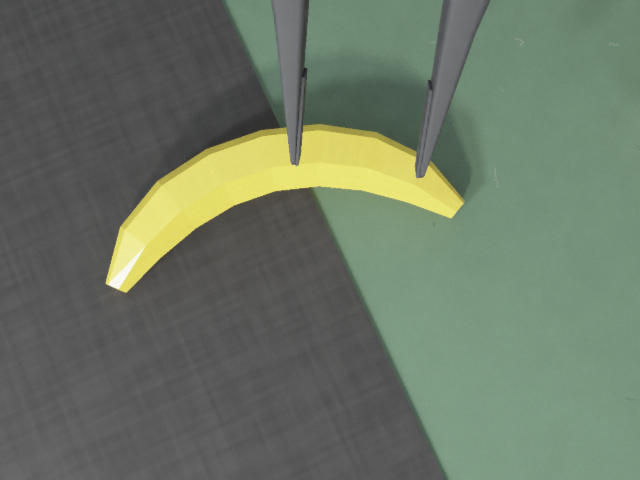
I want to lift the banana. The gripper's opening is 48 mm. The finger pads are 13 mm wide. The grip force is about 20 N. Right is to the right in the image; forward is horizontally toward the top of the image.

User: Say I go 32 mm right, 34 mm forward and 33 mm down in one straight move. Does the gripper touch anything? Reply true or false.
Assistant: false
